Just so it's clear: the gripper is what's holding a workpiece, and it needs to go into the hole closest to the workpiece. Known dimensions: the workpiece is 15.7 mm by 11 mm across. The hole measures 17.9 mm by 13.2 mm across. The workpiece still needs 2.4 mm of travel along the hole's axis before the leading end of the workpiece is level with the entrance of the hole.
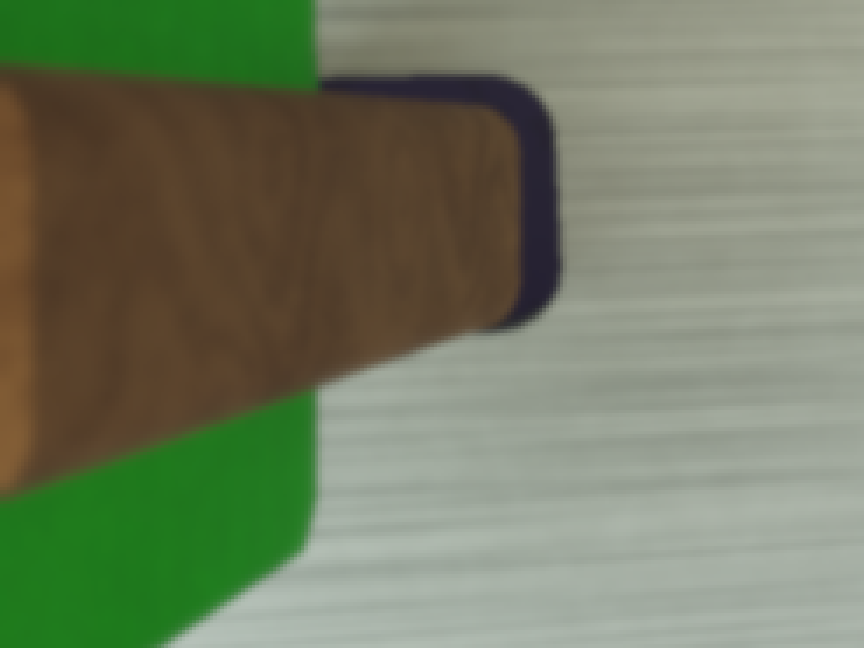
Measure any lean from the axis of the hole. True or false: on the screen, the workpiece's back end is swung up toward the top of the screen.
True
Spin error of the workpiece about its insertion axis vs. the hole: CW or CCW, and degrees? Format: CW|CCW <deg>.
CW 1.7
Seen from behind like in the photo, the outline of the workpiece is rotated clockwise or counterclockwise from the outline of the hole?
clockwise
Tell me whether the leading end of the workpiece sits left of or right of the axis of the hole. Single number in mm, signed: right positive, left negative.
-0.4
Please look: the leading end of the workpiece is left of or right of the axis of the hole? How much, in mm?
0.4 mm left
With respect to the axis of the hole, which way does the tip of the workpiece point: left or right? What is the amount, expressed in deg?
2.6° right
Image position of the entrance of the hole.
[365, 208]
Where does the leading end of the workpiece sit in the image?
[348, 217]
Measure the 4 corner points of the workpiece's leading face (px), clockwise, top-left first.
[187, 118], [505, 119], [505, 314], [187, 318]
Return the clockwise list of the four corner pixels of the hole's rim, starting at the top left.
[155, 80], [553, 71], [565, 330], [174, 348]
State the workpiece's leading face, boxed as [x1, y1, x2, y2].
[187, 118, 505, 318]
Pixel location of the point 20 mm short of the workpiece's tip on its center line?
[240, 229]
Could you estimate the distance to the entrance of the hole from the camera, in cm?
14.9 cm
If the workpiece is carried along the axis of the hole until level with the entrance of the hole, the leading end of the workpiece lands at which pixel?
[356, 210]
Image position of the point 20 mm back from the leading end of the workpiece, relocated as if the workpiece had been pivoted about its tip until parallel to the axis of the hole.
[268, 293]
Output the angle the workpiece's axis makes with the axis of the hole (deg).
8.2
